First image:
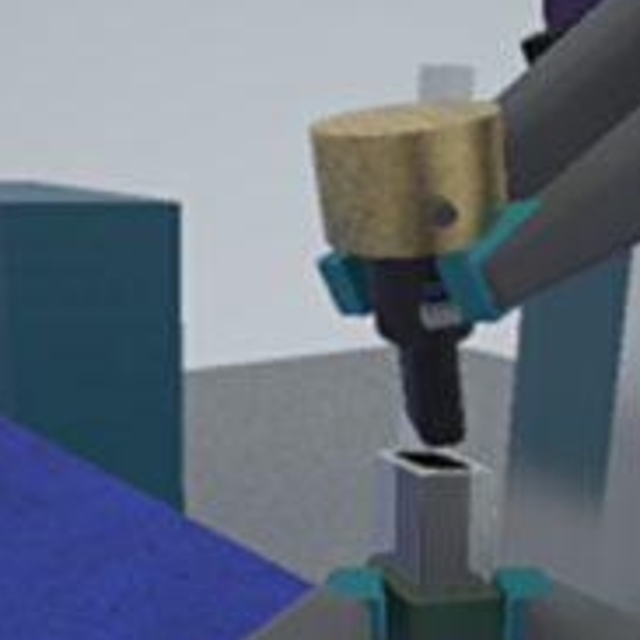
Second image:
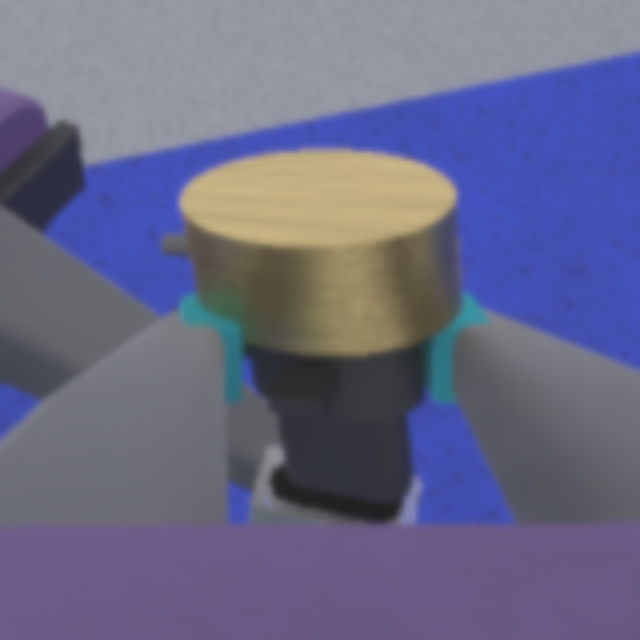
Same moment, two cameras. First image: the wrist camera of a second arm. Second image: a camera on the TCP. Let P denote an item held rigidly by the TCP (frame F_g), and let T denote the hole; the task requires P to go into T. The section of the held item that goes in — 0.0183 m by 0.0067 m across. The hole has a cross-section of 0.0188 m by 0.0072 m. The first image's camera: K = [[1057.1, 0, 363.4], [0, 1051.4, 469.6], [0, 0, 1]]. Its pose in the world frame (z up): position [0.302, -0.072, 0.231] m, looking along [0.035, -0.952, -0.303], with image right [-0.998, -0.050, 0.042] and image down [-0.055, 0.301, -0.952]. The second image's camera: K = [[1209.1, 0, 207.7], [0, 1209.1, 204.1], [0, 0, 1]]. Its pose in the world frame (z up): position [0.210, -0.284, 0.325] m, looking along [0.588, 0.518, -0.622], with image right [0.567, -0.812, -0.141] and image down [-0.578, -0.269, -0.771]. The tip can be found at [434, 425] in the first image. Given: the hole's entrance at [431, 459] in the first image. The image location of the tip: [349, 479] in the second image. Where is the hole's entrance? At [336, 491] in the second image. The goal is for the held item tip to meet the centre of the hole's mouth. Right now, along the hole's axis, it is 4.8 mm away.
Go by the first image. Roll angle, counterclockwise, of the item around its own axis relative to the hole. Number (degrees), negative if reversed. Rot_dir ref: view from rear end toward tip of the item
-8.0
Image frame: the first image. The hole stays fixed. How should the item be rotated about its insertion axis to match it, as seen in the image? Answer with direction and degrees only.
counterclockwise 8.0 degrees
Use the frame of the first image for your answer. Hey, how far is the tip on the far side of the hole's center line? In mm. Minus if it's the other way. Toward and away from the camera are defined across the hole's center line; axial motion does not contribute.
+2.1
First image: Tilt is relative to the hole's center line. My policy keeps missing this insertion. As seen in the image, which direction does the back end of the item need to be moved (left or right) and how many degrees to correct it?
Right, 6.3 degrees
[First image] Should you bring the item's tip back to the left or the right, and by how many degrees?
The left, 6.3°
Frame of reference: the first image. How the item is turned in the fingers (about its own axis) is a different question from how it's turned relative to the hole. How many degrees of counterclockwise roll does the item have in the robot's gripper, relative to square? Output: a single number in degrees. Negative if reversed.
-25.3
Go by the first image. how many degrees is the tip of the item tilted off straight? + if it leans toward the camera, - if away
-15.1°
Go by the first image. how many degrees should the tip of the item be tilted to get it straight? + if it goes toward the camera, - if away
+15.1°
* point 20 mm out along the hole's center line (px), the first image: [433, 323]
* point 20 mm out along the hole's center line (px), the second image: [345, 399]
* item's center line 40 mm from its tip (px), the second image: [317, 224]
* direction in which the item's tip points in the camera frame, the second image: [0.15, 0.88, 0.45]
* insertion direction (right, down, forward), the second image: [0.01, 0.75, 0.66]
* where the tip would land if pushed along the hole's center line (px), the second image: [346, 500]
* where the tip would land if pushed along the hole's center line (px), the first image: [434, 457]
